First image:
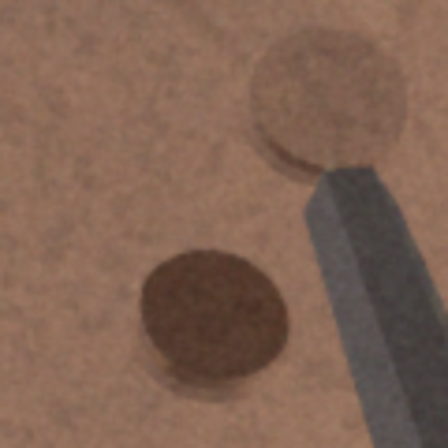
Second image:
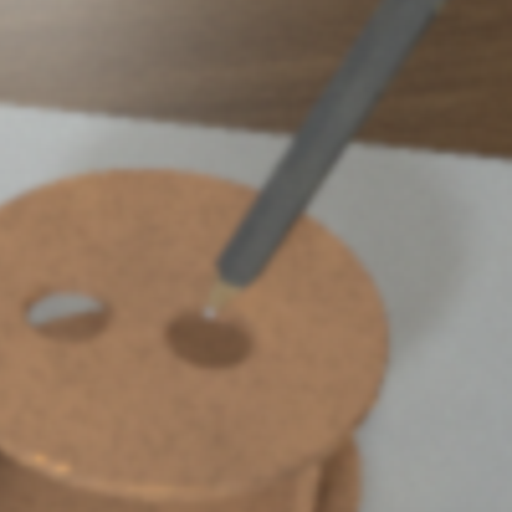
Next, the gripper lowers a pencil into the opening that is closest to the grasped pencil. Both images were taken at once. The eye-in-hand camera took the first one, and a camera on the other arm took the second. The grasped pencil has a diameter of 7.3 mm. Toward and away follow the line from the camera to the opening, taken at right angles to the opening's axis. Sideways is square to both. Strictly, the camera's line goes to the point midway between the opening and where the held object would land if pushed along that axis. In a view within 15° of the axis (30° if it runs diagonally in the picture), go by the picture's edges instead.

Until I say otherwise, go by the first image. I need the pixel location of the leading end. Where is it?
(333,163)

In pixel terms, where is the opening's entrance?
(325,106)

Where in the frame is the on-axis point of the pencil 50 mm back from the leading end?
(404,351)

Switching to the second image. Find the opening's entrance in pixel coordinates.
(211,336)

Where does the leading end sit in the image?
(206,316)

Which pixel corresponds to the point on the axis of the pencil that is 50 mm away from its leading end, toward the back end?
(323,137)

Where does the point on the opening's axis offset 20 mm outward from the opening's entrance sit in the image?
(222,245)

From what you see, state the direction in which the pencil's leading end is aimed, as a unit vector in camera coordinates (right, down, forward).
[-0.27, 0.55, 0.79]

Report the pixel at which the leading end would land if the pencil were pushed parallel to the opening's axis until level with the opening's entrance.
(202,346)

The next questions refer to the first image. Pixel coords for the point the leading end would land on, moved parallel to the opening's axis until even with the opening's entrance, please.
(350,131)

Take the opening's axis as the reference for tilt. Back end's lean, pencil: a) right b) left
a

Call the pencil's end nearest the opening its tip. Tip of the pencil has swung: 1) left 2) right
1

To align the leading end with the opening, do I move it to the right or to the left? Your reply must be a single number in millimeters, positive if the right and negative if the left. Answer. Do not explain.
-2.8

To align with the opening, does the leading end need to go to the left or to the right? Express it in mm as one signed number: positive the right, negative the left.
-2.8

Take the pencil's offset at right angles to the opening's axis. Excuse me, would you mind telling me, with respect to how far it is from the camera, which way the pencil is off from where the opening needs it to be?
Too far from the camera

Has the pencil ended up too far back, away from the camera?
Yes

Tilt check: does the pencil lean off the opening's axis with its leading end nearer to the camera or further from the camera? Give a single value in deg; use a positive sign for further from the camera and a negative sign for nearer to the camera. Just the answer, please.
17
